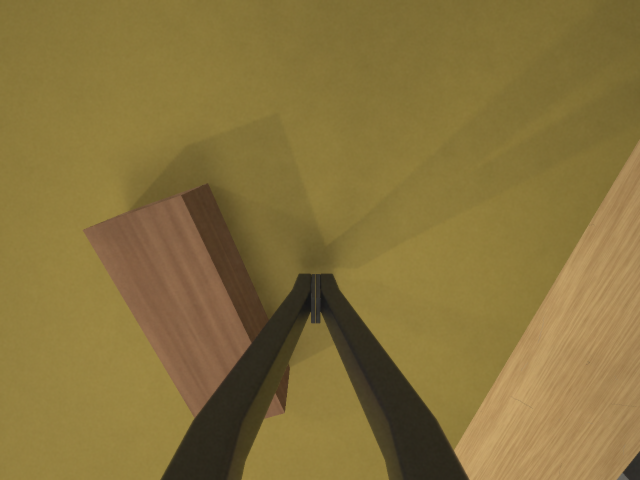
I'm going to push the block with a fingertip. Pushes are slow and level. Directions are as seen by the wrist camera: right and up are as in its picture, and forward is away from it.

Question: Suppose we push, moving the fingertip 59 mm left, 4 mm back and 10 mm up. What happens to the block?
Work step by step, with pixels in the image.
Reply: The push goes from (315, 284) to (189, 265).
In the image, it goes mostly left.
The center of mass is at (206, 312). Projected to the push's height, it's at (209, 307).
The push's line passes above the center of mass.
Pushing left, above the center of mass, turns it counterclockwise.
Answer: It slides, and turns counterclockwise by about 30° (seen from above).

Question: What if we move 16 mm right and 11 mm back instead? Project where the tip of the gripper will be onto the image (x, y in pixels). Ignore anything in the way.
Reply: (351, 288)

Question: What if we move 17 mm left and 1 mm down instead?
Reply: (280, 287)

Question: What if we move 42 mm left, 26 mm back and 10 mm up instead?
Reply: (210, 269)
